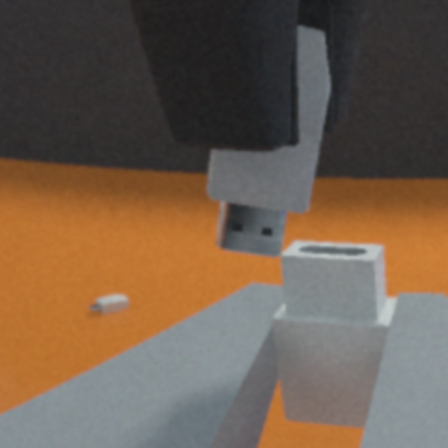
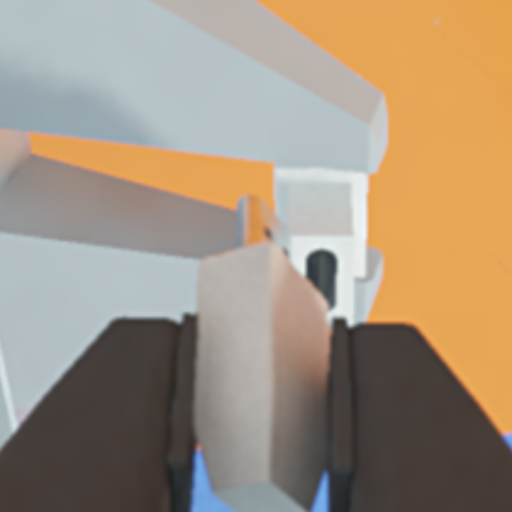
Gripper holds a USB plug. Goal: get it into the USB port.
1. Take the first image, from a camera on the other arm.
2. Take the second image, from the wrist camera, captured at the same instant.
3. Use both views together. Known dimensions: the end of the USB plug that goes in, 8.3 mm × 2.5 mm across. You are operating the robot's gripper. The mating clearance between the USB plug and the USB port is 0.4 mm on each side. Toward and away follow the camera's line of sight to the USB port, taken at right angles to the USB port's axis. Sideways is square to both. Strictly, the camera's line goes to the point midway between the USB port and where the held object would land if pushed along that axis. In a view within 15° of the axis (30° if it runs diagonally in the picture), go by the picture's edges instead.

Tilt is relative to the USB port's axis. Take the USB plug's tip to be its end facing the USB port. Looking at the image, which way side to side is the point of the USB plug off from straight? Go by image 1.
Left
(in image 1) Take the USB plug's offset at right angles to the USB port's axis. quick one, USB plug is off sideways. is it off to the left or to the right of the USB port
to the left
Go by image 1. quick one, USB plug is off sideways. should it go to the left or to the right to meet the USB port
to the right
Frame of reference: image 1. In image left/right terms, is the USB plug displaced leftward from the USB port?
Yes
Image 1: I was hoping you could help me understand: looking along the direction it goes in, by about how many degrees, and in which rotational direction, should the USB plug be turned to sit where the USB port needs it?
25° clockwise
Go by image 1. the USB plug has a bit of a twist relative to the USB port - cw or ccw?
ccw
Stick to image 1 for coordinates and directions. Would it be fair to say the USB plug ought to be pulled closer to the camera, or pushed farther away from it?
pushed
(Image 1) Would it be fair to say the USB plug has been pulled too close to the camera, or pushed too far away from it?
pulled
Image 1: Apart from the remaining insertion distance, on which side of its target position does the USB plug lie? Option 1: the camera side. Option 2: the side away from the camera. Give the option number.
1
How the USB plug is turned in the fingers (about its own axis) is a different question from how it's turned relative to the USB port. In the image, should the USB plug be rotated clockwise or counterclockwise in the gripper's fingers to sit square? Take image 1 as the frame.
clockwise
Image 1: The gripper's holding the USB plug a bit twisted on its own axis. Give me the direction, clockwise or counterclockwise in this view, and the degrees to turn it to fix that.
Clockwise, 27°
